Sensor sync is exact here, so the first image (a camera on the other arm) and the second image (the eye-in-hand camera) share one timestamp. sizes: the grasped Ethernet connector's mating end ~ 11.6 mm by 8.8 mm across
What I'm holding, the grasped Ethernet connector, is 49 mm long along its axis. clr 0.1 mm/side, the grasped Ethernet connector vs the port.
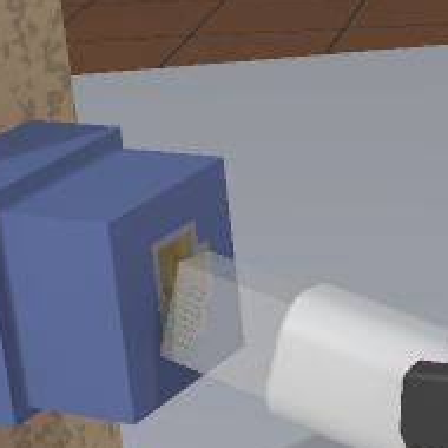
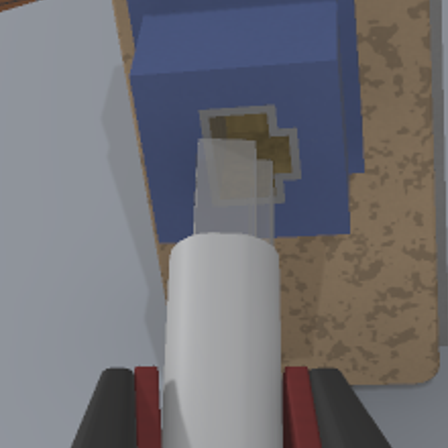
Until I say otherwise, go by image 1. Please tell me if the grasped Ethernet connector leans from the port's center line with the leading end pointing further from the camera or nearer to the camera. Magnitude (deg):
Nearer, 7°
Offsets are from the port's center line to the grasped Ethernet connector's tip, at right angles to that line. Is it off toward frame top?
No
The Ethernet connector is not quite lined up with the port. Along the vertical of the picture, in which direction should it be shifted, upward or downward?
Upward
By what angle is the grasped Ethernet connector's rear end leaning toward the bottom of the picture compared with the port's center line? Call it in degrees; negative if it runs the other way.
13
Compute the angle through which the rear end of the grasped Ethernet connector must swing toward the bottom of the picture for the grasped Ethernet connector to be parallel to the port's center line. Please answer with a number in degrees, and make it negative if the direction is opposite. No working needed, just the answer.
-13
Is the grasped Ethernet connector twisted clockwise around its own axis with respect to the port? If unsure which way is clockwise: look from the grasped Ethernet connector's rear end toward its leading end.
Yes
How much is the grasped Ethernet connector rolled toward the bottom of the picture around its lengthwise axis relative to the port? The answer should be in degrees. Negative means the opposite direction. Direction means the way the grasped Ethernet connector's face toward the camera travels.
-10
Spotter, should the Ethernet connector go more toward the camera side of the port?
No
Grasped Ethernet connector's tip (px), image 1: x=182, y=302
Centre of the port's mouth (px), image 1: x=180, y=288
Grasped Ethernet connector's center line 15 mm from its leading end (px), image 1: x=296, y=347
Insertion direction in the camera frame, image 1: [-0.84, -0.11, 0.53]
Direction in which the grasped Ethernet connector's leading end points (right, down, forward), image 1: [-0.85, -0.33, 0.41]
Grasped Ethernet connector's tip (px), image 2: x=224, y=171
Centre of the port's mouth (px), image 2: x=242, y=157
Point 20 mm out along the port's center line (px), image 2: x=233, y=261
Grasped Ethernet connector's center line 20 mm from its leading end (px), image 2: x=222, y=309
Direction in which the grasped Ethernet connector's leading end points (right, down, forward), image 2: [0.06, -0.77, 0.64]
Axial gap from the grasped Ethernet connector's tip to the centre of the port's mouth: 2 mm
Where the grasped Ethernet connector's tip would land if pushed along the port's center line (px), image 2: x=225, y=163
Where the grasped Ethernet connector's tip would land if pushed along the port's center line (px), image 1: x=170, y=300
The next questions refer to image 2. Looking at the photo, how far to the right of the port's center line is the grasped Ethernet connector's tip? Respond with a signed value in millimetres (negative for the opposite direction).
-2
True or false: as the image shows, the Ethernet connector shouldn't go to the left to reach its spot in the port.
True
